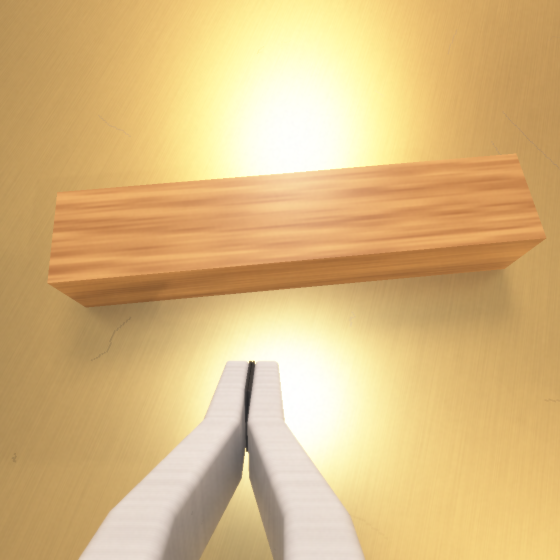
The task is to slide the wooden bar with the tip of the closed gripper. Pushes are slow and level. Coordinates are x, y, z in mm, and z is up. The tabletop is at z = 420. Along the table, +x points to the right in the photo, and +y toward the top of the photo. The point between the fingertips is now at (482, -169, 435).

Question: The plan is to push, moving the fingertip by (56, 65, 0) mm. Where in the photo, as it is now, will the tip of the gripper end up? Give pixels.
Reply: (401, 215)

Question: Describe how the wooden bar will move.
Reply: It slides, and turns counterclockwise by about 20° (seen from above).

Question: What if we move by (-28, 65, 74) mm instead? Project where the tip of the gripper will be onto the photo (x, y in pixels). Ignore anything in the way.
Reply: (111, 50)

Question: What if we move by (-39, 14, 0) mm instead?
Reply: (139, 346)
